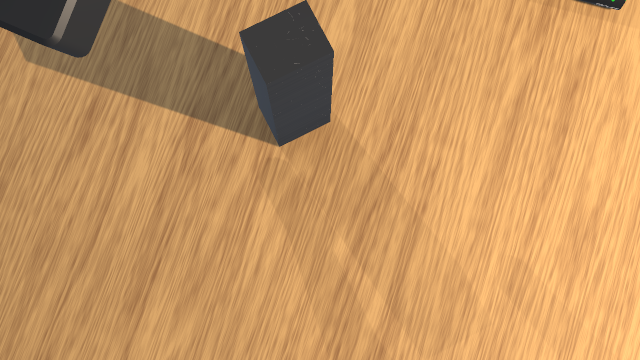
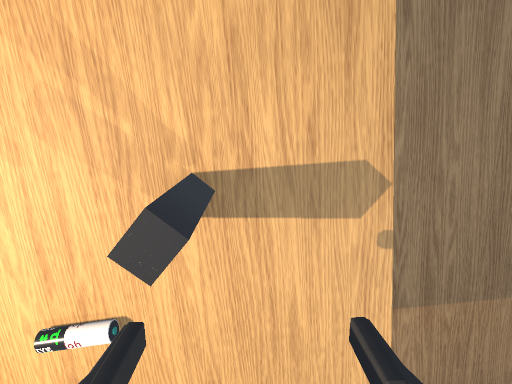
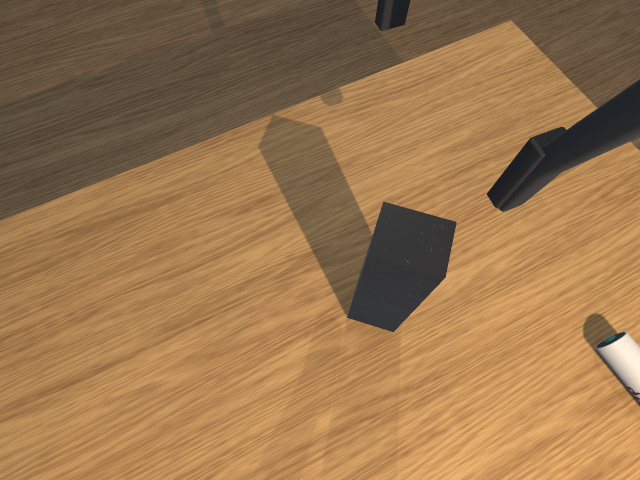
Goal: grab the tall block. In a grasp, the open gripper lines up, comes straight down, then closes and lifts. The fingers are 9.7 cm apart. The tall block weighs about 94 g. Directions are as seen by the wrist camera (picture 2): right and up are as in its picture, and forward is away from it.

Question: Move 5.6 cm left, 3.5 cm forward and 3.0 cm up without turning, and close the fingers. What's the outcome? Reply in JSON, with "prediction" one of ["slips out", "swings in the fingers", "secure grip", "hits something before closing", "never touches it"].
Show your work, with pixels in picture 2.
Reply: Open fingertips: [74, 254] and [237, 252]
Their height above the table: 9.3 cm
Way in: clear.
The fingers overlap it by 2.6 cm from their tips.
They meet a corner or a slope.
That's too steep for friction to hold.
Answer: {"prediction": "slips out"}

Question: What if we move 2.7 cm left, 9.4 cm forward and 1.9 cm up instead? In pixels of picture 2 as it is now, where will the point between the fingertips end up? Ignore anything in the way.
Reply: [217, 250]

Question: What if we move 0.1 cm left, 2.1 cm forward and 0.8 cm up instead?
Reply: [247, 298]

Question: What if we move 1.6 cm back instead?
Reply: [247, 350]

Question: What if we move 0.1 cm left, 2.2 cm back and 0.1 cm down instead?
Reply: [244, 360]

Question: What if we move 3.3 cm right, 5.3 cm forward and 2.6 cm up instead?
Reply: [301, 253]

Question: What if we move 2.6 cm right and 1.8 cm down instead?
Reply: [303, 370]

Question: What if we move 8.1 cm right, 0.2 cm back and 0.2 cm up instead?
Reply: [420, 329]
